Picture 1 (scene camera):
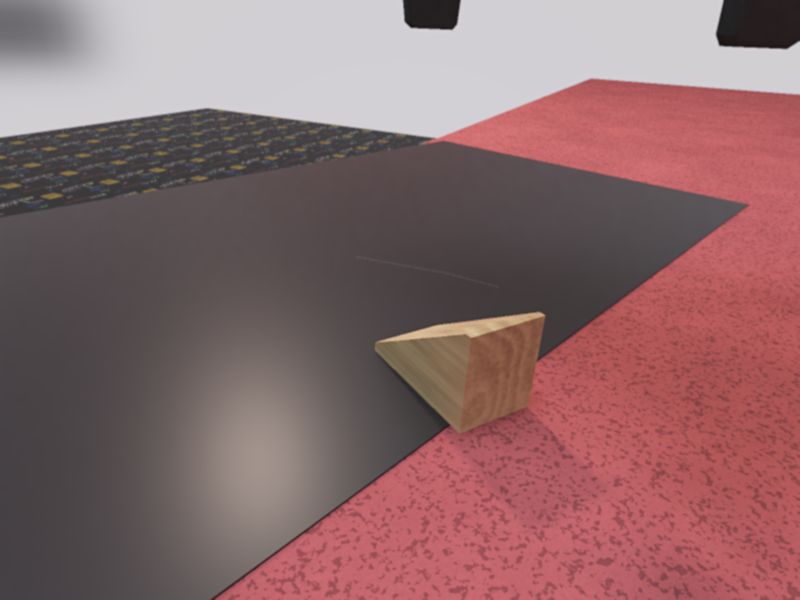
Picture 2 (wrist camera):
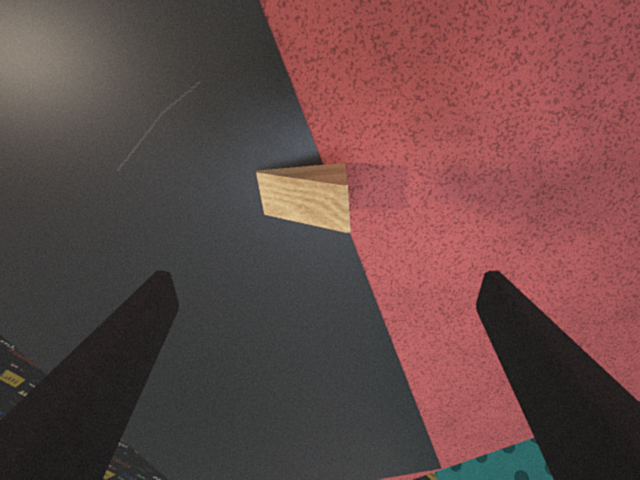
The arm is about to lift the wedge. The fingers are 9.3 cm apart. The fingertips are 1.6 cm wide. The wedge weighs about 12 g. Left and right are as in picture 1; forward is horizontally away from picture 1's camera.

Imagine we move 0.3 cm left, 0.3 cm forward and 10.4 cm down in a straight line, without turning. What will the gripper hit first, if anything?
The table
